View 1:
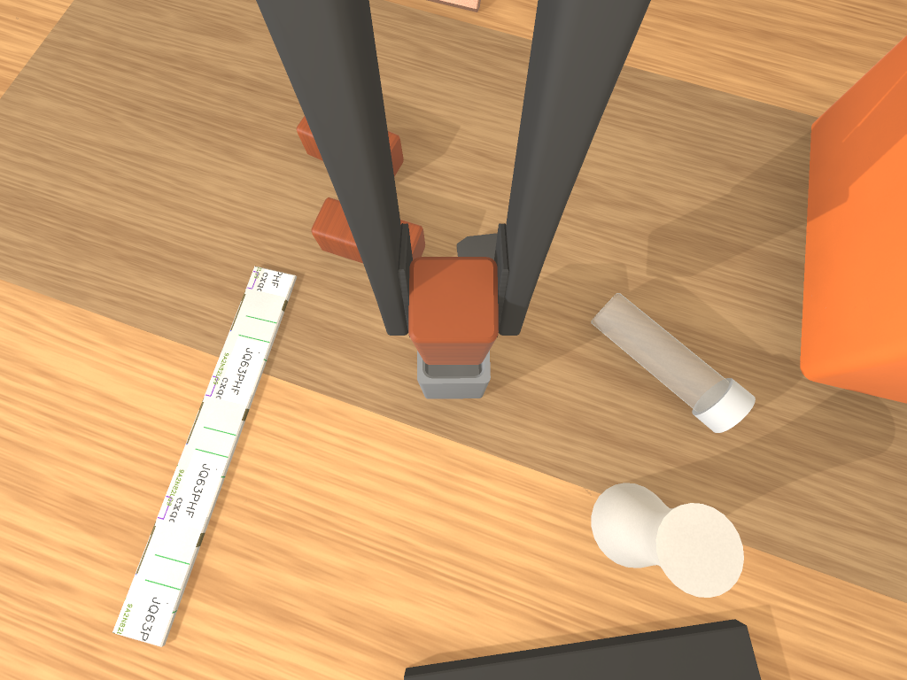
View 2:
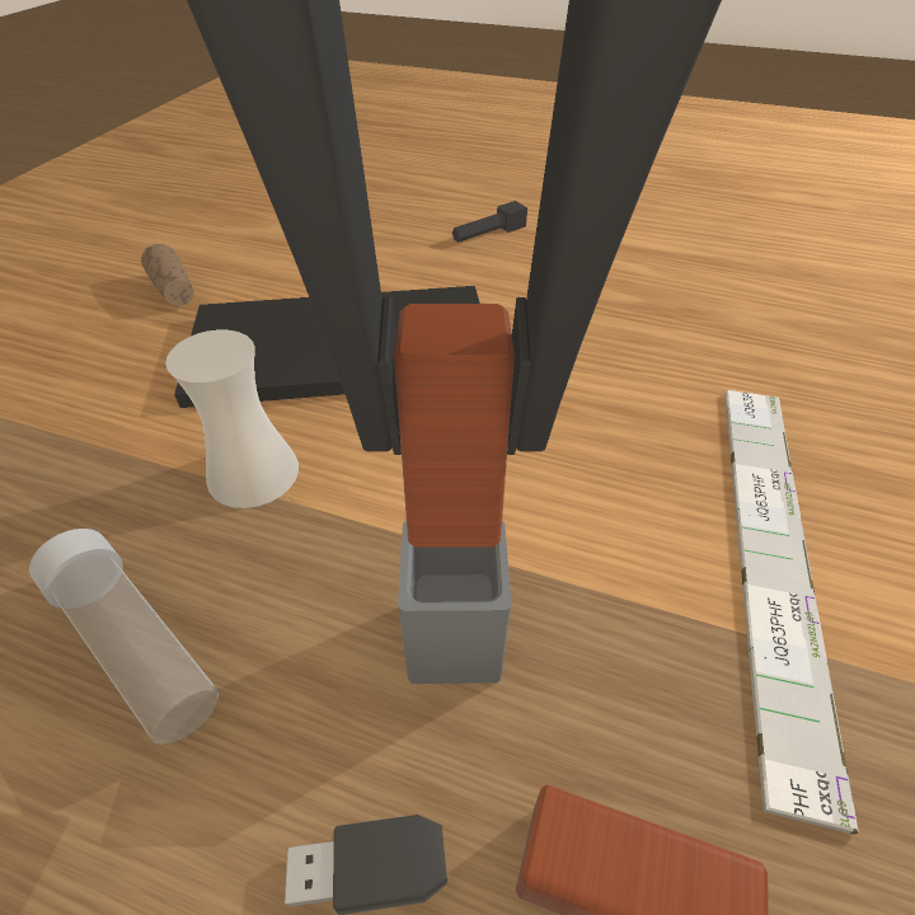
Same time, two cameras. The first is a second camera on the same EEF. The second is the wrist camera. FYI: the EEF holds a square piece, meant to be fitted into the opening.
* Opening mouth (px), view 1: (453, 347)
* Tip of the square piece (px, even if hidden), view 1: (453, 334)
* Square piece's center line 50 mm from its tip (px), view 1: (453, 301)
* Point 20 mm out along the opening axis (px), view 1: (453, 334)
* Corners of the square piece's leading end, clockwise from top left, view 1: (426, 308), (480, 308), (480, 361), (425, 361)
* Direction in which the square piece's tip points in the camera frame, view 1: [0.00, 0.16, 0.99]
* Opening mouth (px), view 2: (454, 562)
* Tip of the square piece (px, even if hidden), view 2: (454, 516)
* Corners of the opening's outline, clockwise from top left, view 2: (413, 528), (494, 527), (499, 599), (409, 600)
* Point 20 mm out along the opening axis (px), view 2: (454, 518)
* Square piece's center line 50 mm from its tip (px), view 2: (454, 342)
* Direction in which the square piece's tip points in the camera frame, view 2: [0.00, 0.76, 0.66]
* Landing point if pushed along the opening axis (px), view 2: (454, 561)
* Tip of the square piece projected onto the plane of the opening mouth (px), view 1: (453, 348)
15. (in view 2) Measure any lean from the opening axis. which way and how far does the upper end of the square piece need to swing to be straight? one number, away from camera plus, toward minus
-6°
